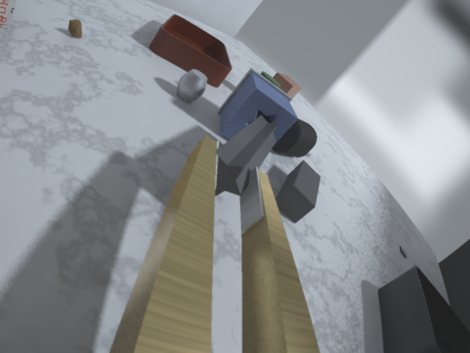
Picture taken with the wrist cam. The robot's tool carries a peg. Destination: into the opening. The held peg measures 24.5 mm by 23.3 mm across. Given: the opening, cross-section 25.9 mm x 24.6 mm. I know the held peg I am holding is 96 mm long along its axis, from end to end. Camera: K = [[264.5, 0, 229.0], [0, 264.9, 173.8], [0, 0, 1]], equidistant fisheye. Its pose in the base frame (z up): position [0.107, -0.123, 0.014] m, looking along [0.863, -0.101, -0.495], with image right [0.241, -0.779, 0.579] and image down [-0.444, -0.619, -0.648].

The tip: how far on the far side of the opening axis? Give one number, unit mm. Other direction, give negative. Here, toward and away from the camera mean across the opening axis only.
0
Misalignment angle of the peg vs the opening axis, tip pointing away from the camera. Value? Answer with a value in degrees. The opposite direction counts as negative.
18
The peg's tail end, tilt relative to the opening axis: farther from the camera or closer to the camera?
closer
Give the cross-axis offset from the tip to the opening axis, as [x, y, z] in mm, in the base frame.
[0.0, 0.1, 0.0]
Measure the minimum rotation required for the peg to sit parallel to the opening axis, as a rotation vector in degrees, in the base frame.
[0, 0, 24]
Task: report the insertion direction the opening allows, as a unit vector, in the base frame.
[0.96, 0.30, 0.00]
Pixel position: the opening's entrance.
(262, 124)
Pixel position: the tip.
(264, 130)
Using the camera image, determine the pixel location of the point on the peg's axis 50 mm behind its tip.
(247, 148)
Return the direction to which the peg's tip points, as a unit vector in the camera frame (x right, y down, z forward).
[0.33, -0.38, 0.87]
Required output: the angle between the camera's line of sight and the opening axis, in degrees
27 deg
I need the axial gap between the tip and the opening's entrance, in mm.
11 mm
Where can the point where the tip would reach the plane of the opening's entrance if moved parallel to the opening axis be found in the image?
(262, 124)
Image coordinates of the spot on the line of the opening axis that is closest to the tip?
(264, 130)
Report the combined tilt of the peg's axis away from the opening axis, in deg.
24 deg
